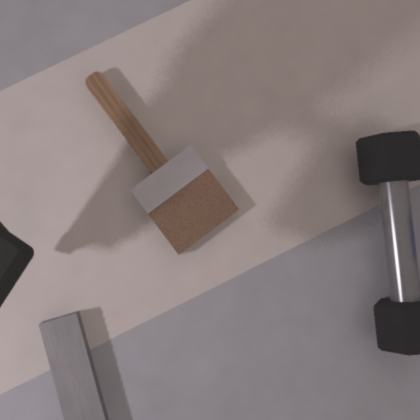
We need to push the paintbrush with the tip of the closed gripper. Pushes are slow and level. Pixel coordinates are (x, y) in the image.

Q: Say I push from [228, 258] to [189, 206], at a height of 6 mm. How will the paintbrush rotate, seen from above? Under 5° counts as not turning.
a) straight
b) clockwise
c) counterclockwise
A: a
